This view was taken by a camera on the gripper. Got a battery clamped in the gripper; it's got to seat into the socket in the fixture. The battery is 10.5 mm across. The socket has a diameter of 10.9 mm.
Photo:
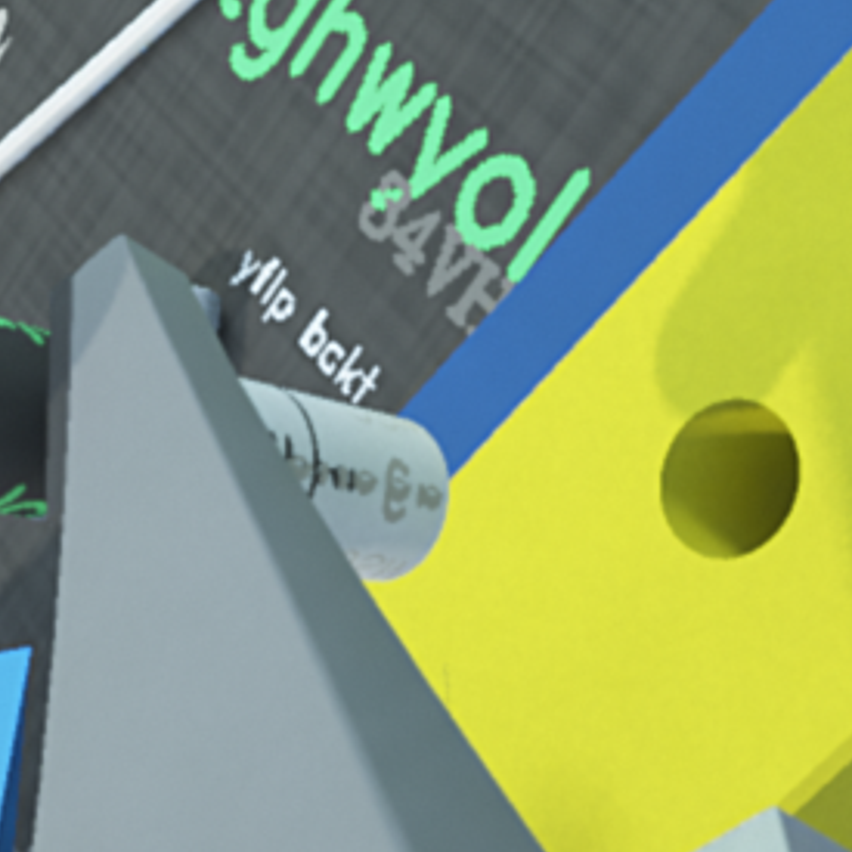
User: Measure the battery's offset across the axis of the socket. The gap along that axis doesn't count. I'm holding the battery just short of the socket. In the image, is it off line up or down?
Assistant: down
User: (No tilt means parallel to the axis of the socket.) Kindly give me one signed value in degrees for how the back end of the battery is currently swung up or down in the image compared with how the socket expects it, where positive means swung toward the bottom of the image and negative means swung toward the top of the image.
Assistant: +3°
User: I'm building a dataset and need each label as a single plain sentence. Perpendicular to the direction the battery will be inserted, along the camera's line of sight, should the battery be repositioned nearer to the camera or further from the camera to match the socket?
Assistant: It should be repositioned nearer to the camera.
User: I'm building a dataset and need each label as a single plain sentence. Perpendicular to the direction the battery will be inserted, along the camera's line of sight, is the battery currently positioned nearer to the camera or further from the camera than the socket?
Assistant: It is positioned further from the camera.
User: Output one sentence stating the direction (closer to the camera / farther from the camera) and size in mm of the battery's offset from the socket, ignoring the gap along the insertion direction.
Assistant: The battery is 9 mm farther from the camera.
